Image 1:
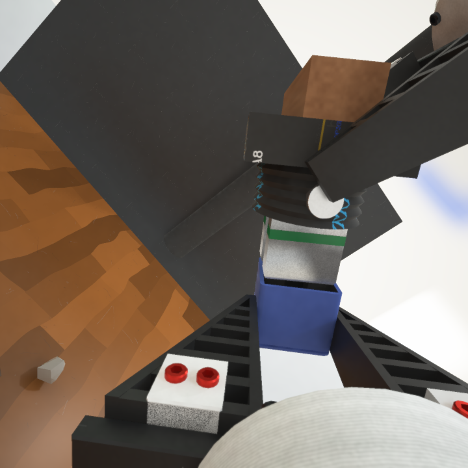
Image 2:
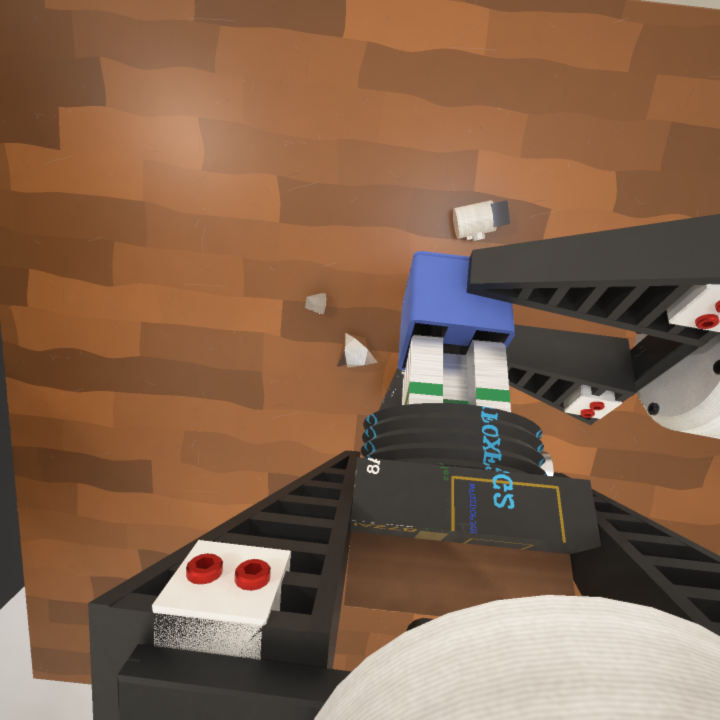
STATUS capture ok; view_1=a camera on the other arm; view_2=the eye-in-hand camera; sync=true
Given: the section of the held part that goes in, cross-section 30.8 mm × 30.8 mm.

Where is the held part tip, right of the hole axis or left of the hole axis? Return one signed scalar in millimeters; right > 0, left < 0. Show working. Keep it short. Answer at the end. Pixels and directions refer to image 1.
Tip at (293, 268), hole at (295, 273)
Gap along the axis ≈ 2.5 mm
Pushed straight in, it lands at (292, 272)
Its miss has a component of 3.6 px left
Scale that way ≈ 2.14 px/mm
Offset = 3.6 / 2.14 = 1.7 mm
Final answer: -1.7
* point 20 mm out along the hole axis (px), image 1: (302, 233)
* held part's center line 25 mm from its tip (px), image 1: (301, 217)
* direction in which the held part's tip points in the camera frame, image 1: [-0.10, 0.95, 0.28]
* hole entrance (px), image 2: (451, 352)
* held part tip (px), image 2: (449, 360)
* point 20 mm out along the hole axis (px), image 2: (451, 402)
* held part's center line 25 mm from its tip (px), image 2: (450, 425)
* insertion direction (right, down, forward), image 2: [0.11, -0.86, 0.50]
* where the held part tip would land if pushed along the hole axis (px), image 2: (449, 354)
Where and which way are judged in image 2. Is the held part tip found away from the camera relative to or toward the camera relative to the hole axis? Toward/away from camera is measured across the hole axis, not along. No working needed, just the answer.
away
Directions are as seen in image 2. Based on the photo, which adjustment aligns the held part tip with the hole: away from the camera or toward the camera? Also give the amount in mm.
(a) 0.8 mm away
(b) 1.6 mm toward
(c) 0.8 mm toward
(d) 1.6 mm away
b
